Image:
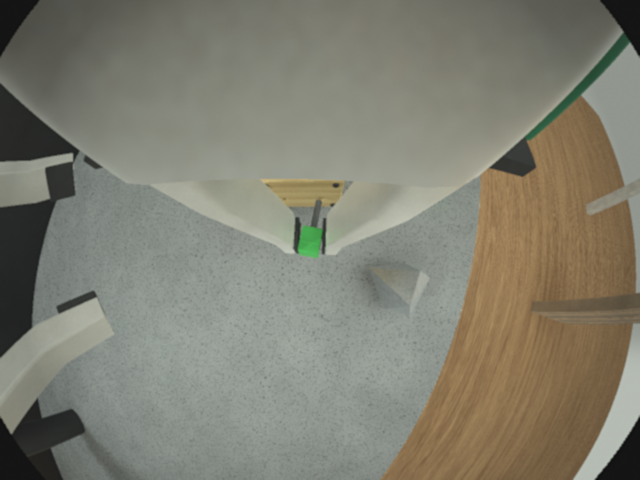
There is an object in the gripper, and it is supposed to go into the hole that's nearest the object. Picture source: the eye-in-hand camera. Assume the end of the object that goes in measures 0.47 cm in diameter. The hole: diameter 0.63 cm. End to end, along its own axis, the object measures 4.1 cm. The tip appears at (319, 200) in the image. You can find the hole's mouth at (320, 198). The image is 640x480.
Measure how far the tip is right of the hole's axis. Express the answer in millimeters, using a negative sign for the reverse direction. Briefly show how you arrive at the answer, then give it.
Tip at (319, 200), hole at (320, 198)
Gap along the axis ≈ 4.6 mm
Pushed straight in, it lands at (319, 194)
Its miss has a component of 1.7 px left
Scale that way ≈ 1.34 px/mm
Offset = 1.7 / 1.34 = 1.3 mm
Final answer: -1.3
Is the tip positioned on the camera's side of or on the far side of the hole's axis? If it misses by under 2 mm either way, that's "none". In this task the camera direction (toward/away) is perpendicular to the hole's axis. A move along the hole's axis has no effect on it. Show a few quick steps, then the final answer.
Tip at (319, 200), hole at (320, 198)
Gap along the axis ≈ 4.6 mm
Pushed straight in, it lands at (319, 194)
Its miss has a component of 3.8 px towards the camera
Scale that way ≈ 0.52 px/mm
Offset = 3.8 / 0.52 = 7.3 mm
Final answer: camera's side
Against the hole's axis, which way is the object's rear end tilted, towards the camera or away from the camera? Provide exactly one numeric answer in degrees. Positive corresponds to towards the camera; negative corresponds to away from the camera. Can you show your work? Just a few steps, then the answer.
If it were straight, the object would be seen about 68° from end-on
It's seen about 64° from end-on
Its rear end leans 68 - 64 = 4° towards the camera, so its tip points away from the camera
Final answer: 4
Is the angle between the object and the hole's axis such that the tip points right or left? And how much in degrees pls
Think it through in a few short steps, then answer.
Tip at (319, 200)
30 mm back along its center line: (311, 239)
If it were straight, that would be at (319, 241)
The difference has a component of 7.9 px left
At about 1.46 px/mm, that's 7.9 / 1.46 = 5.4 mm
Its rear end leans asin(5.4 / 30) = 10° that way, so its tip points right
Final answer: 10 deg right
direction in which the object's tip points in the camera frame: [0.18, -0.94, 0.30]
